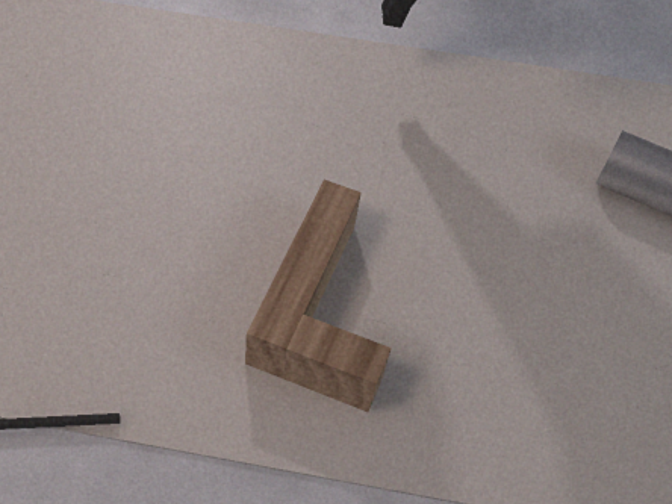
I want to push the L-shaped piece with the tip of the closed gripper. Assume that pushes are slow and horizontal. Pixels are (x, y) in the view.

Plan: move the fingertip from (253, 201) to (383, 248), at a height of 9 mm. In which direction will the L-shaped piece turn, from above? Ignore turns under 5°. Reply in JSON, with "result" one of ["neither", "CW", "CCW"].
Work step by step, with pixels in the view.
In the view, it goes mostly right.
The center of mass is at (313, 302). Projected to the push's height, it's at (312, 309).
The push's line passes above the center of mass.
Pushing right, above the center of mass, turns it clockwise.
Answer: {"result": "CW"}
